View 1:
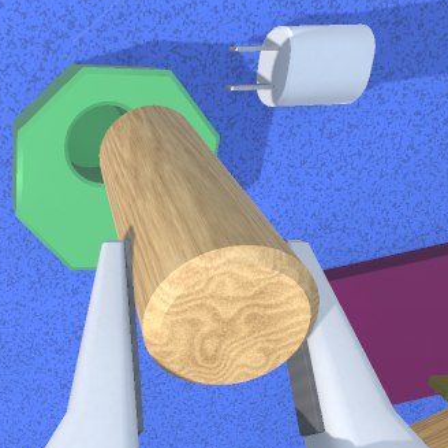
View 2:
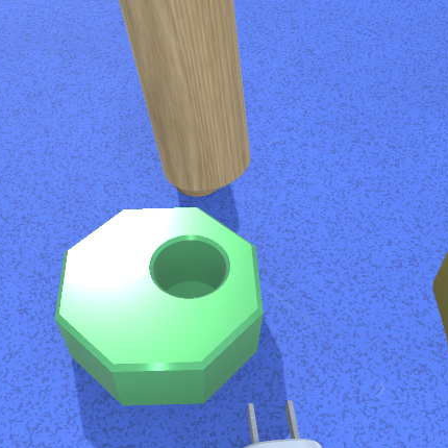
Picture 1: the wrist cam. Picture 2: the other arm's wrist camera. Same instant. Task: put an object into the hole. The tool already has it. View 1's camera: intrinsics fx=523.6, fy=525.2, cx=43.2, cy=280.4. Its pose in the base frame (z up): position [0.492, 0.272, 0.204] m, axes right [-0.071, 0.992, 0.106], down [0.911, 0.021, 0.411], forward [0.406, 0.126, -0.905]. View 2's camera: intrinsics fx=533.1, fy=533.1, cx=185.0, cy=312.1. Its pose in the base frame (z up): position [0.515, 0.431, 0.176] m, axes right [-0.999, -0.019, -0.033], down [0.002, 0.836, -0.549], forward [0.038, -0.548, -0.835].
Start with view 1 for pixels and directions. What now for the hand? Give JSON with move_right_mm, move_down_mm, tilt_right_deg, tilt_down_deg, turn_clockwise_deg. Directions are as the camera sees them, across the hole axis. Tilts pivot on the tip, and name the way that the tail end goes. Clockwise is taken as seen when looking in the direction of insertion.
{"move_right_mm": -0.5, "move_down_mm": 6.2, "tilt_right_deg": 6, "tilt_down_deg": -8, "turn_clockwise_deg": 0}
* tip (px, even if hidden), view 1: x=146, y=152
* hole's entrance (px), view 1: x=106, y=146
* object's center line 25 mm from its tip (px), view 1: x=165, y=191
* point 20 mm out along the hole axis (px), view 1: x=120, y=158
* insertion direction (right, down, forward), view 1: [-0.11, -0.41, 0.91]
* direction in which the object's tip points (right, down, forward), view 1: [0.00, -0.54, 0.84]
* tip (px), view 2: x=207, y=168
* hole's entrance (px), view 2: x=189, y=265
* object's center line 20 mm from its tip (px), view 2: x=195, y=103
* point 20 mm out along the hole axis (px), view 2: x=187, y=226
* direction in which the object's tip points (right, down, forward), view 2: [0.18, 0.62, 0.76]
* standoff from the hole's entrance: 44 mm
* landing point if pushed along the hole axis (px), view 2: x=207, y=265
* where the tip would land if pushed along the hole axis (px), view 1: x=108, y=126
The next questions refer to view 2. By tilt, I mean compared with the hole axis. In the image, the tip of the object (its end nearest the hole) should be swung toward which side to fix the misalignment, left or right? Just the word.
left
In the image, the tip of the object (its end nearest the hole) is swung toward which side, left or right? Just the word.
right
